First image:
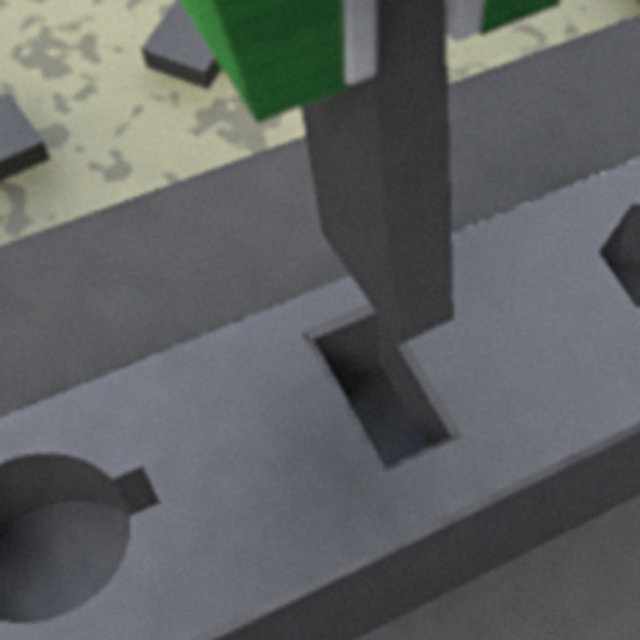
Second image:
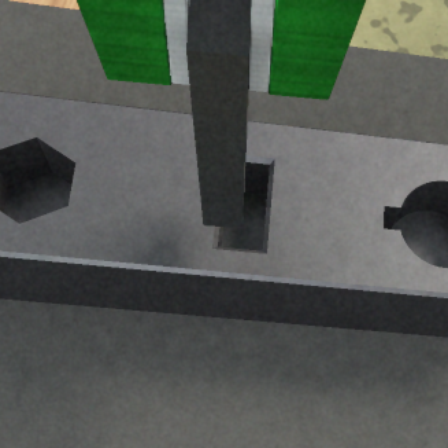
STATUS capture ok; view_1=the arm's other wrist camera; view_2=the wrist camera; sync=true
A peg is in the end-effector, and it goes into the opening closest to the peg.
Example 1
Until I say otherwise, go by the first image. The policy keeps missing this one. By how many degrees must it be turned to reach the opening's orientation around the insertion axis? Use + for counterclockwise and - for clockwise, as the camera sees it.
-2°
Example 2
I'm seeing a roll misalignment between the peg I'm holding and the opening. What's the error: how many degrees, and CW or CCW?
2° CCW
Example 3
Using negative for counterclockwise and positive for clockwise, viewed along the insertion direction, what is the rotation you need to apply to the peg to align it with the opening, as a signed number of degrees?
+2°
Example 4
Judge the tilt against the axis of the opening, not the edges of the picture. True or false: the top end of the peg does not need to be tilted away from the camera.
True
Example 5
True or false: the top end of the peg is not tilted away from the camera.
False
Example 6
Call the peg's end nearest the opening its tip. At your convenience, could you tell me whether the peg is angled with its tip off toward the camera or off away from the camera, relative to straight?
Toward
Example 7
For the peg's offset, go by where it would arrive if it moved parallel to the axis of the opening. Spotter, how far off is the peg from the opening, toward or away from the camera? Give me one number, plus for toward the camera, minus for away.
-5 mm
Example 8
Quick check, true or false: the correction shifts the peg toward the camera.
True
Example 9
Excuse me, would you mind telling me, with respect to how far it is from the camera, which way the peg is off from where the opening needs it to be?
Too far from the camera
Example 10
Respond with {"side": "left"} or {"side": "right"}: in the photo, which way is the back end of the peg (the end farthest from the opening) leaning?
{"side": "left"}
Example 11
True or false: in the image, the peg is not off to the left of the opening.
True
